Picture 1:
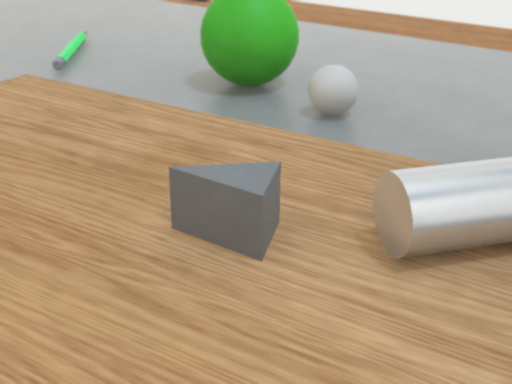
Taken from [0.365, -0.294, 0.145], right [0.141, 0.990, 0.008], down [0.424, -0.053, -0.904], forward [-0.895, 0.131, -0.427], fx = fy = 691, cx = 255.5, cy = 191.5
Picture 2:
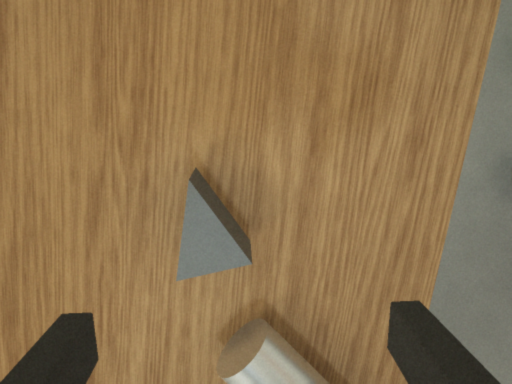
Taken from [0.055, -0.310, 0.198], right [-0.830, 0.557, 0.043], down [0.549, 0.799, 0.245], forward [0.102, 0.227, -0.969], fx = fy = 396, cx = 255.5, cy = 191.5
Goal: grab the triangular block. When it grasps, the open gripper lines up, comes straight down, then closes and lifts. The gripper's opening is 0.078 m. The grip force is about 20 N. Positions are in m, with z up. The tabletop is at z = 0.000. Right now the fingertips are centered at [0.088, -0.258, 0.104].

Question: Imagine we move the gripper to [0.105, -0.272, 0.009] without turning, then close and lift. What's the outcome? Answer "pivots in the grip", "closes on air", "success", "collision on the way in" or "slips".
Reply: success

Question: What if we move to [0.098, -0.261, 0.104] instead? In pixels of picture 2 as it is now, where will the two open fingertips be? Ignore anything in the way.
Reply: [58, 346] and [352, 334]
